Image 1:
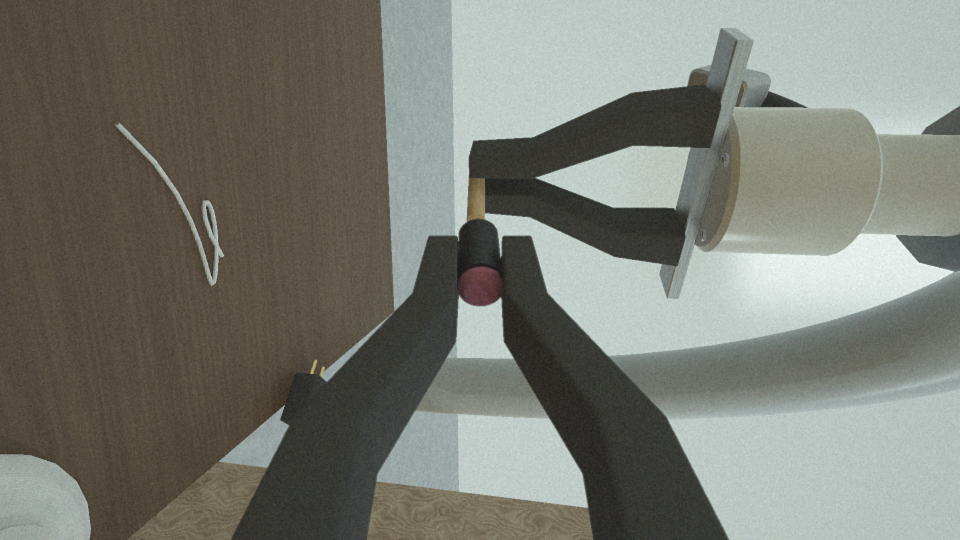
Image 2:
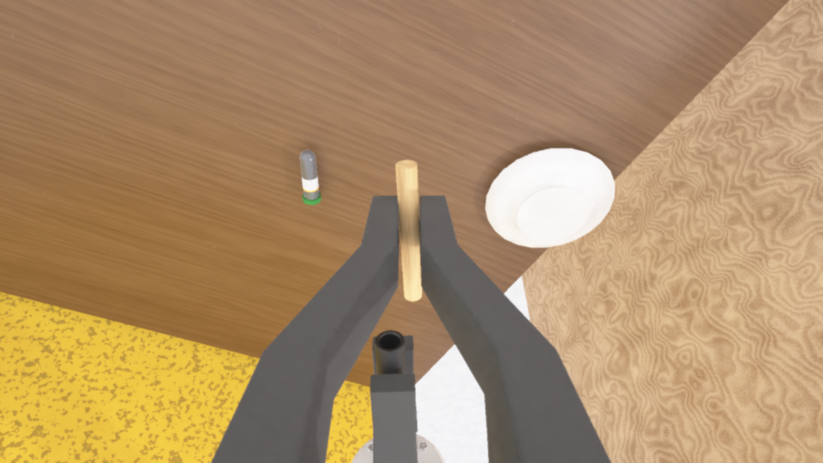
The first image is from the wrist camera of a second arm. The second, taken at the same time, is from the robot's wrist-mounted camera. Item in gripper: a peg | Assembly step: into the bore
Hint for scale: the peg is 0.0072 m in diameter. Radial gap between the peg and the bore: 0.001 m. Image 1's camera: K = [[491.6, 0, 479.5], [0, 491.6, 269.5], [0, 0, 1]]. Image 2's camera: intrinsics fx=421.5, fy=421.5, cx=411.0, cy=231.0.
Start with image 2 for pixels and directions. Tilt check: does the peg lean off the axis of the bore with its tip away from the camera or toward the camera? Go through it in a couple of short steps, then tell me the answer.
Tip at (413, 295)
50 mm back along its center line: (407, 184)
If it were straight, that would be at (412, 182)
The difference has a component of 2.1 px toward the camera
At about 1.24 px/mm, that's 2.1 / 1.24 = 1.7 mm
Its tail end leans asin(1.7 / 50) = 2° that way, so its tip points away from the camera
Answer: Away

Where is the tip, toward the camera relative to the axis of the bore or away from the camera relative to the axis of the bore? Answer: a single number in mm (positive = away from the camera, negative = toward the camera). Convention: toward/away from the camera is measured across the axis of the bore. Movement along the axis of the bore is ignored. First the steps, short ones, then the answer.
Image 2: tip at (413, 295), bore at (389, 340)
Image 1: tip at (475, 221), bore at (478, 235)
Let g be the gap along the axis, d the offset away from image 2's camera, and s the offset to the right in image 2
s ≈ 10.3 mm
In image 2 it looks 17.3 mm out along the axis: 0.7 g + 0.72 d - 0.03 s = 17.3
In image 1 it looks -0.7 mm across the axis (right is positive): -1.0 d - 0.04 s = -0.7
Solving: g = 24.9 mm, d = 0.3 mm
Answer: 0.3

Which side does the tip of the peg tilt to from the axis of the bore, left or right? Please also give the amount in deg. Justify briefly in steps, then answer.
Tip at (413, 295)
50 mm back along its center line: (407, 184)
If it were straight, that would be at (412, 182)
The difference has a component of 5.4 px left
At about 2.92 px/mm, that's 5.4 / 2.92 = 1.8 mm
Its tail end leans asin(1.8 / 50) = 2° that way, so its tip points right
Answer: Right, 2°

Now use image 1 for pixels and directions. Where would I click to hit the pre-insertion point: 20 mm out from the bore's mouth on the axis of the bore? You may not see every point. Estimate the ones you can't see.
(476, 204)

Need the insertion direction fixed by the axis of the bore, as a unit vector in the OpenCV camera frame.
[0.03, 0.61, -0.79]

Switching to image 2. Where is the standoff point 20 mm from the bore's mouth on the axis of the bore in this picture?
(388, 305)

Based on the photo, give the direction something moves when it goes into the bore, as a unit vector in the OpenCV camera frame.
[0.01, 0.85, 0.52]

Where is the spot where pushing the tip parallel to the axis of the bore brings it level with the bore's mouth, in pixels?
(413, 339)

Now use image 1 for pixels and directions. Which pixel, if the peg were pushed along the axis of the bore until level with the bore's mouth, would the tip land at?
(477, 259)

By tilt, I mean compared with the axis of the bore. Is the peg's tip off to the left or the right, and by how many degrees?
The left, 2°
